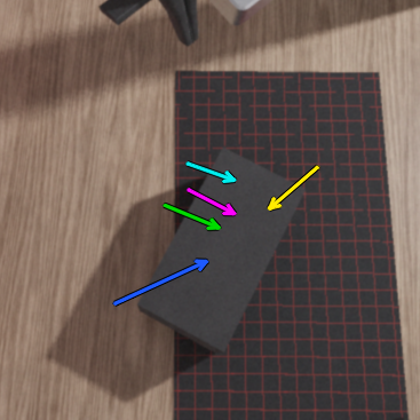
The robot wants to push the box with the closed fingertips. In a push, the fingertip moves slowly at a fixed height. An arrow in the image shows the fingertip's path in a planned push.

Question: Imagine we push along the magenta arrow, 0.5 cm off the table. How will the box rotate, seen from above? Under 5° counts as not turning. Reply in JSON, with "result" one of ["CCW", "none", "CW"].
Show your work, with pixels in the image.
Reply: The push goes from [188, 189] to [234, 213].
In the image, it goes mostly right.
The center of mass is at [219, 252]. Projected to the push's height, it's at [216, 258].
The push's line passes above the center of mass.
Pushing right, above the center of mass, turns it clockwise.
Answer: {"result": "CW"}
